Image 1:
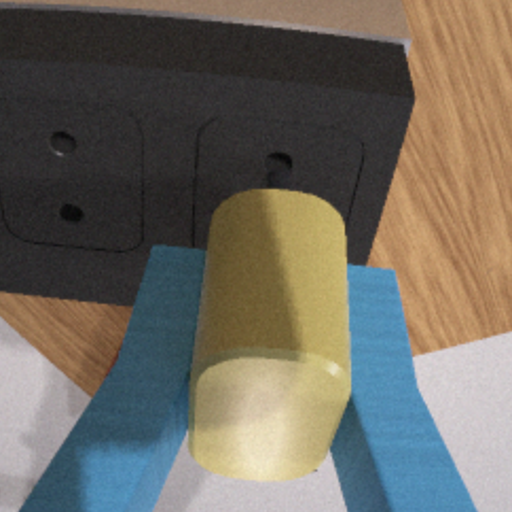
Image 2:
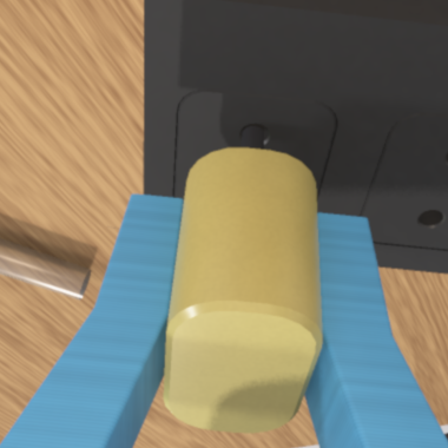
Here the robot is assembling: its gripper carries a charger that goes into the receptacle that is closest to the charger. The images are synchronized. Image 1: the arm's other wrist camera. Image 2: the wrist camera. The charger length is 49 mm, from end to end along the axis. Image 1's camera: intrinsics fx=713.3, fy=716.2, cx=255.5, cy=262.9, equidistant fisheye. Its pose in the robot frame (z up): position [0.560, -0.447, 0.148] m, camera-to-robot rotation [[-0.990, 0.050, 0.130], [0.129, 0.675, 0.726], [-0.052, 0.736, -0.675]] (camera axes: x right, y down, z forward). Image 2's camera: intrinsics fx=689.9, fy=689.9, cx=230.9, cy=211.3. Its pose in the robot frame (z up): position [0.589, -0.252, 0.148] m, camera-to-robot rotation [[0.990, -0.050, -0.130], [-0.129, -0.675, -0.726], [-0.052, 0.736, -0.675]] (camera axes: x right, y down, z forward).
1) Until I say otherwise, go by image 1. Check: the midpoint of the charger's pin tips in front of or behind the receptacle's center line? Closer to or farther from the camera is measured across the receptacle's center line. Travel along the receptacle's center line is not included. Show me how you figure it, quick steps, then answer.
Image 1: tip at (274, 210), receptacle at (272, 201)
Image 2: tip at (247, 167), receptacle at (249, 169)
Let g be the gap along the axis, d the offset away from image 1's camera, and s the offset to the right in image 1
s ≈ 0.3 mm
In image 1 it looks 1.9 mm out along the axis: 0.68 g + 0.74 d = 1.9
In image 2 it looks -0.4 mm out along the axis: 0.69 g - 0.72 d = -0.4
Solving: g = 1.1 mm, d = 1.6 mm
Final answer: behind
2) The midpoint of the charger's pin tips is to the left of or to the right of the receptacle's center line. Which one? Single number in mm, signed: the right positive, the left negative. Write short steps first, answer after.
Tip at (274, 210), receptacle at (272, 201)
Gap along the axis ≈ 1.1 mm
Pushed straight in, it lands at (274, 206)
Its miss has a component of 1.7 px to the right
Scale that way ≈ 5.0 px/mm
Offset = 1.7 / 5.0 = 0.3 mm
Final answer: +0.3
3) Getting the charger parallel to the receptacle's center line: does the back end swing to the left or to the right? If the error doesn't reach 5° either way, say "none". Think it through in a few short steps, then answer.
Tip at (274, 210)
30 mm back along its center line: (268, 331)
If it were straight, that would be at (268, 331)
The difference has a component of 0.0 px to the left
At about 5.83 px/mm, that's 0.0 / 5.83 = 0.0 mm
Its back end leans asin(0.0 / 30) = 0° that way
Final answer: none
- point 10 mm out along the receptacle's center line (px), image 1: (271, 236)
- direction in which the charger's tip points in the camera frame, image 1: [0.05, -0.74, 0.67]
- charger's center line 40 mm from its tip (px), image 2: (239, 331)
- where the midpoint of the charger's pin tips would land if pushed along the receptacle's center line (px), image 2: (248, 163)
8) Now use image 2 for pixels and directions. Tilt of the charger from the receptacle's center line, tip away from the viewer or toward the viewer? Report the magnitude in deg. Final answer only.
0°
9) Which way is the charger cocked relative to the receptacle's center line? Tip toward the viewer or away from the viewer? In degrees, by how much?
0°
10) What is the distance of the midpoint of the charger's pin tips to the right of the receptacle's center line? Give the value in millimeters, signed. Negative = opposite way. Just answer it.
-0.3
